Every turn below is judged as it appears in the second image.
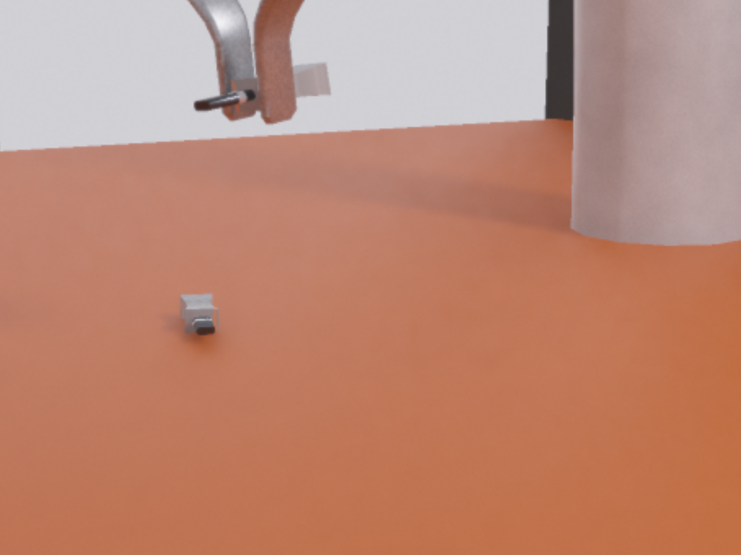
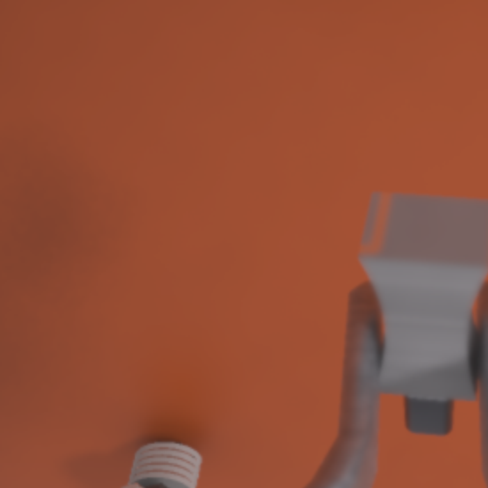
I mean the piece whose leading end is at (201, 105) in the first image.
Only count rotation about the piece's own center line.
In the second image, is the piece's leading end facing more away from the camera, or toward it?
Away

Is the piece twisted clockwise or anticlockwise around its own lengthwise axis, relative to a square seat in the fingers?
Clockwise
